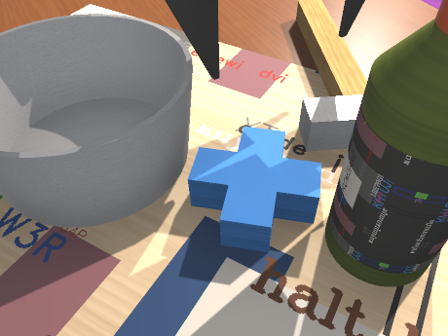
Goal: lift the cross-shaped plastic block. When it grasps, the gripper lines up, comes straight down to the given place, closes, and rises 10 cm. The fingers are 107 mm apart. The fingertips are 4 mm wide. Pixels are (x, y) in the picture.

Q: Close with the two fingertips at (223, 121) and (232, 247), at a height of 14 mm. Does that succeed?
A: Yes
